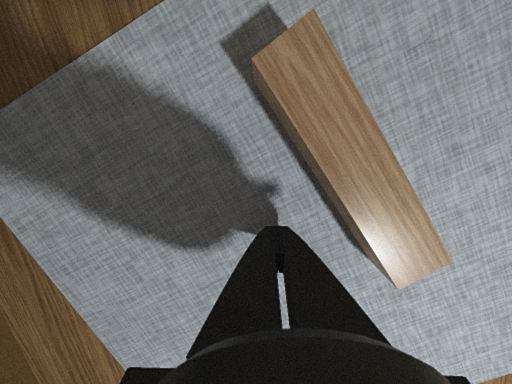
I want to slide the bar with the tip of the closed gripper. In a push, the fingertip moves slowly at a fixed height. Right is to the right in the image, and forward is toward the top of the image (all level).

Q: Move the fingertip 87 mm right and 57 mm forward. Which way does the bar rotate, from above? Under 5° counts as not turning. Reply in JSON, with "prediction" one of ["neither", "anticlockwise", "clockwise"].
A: {"prediction": "anticlockwise"}
